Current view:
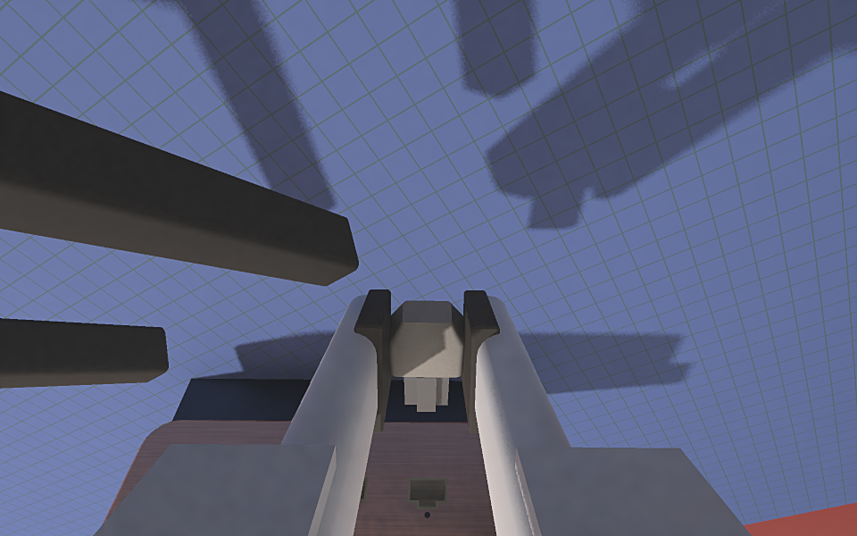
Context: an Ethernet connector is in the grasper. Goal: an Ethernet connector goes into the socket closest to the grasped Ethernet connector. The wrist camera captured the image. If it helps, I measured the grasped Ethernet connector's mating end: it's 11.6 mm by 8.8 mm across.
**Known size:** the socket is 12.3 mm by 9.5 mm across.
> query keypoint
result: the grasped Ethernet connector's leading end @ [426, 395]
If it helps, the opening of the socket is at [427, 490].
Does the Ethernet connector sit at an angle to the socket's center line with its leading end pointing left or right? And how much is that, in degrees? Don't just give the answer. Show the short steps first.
Leading end at [426, 395]
30 mm back along its center line: [427, 320]
If it were straight, that would be at [427, 320]
The difference has a component of 0.0 px left
At about 4.19 px/mm, that's 0.0 / 4.19 = 0.0 mm
Its tail end leans asin(0.0 / 30) = 0° that way
Answer: 0°
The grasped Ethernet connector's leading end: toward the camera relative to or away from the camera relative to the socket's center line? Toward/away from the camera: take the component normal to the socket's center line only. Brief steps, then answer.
Leading end at [426, 395], socket at [427, 490]
Gap along the axis ≈ 57.1 mm
Pushed straight in, it lands at [425, 492]
Its miss has a component of 2.2 px toward the camera
Scale that way ≈ 2.81 px/mm
Offset = 2.2 / 2.81 = 0.8 mm
Answer: toward
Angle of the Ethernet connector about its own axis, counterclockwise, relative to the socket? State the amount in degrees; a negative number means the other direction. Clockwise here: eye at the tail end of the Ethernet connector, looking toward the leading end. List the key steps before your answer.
Across its leading end, its midline runs from [405, 395] to [447, 395]
Matched to the socket, that would run from [405, 395] to [447, 395]
So it's rolled about 0°
Answer: 0
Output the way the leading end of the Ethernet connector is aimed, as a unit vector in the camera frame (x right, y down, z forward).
[-0.01, 0.76, 0.65]
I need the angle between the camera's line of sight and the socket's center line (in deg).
26°
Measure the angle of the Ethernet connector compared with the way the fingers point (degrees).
64°
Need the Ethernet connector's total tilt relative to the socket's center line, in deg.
0°
